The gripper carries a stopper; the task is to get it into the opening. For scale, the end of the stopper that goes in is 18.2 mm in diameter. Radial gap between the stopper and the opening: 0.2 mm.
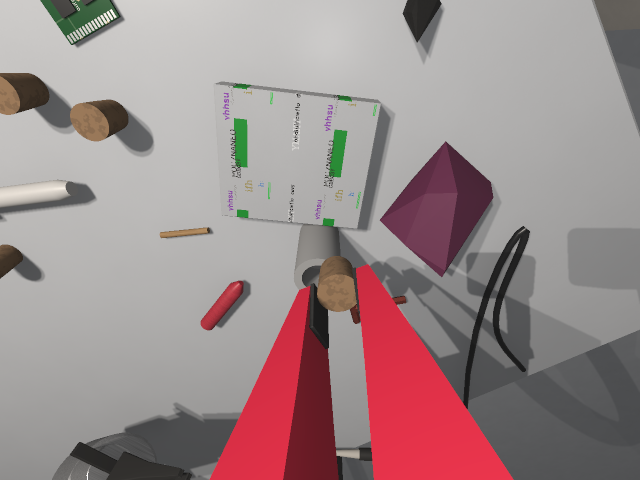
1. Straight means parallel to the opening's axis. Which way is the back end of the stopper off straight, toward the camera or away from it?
Toward the camera, by 9.5°.

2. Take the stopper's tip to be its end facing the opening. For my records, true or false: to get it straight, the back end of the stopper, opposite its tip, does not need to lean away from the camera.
False

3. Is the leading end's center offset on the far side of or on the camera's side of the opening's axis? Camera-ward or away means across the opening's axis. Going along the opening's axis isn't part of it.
Camera's side

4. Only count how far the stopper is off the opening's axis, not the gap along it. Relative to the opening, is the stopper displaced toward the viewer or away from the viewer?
Toward the viewer

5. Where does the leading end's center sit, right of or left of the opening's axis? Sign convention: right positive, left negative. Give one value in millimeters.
10.0
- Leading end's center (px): (336, 270)
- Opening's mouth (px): (318, 278)
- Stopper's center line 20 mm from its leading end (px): (338, 291)
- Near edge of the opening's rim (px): (317, 265)
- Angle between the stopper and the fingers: 11.5 deg
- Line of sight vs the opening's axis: 38.1 deg
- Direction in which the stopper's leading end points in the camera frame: [0.00, -0.37, 0.93]
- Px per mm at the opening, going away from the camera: 1.4
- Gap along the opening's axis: 13.5 mm
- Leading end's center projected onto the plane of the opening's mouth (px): (335, 256)
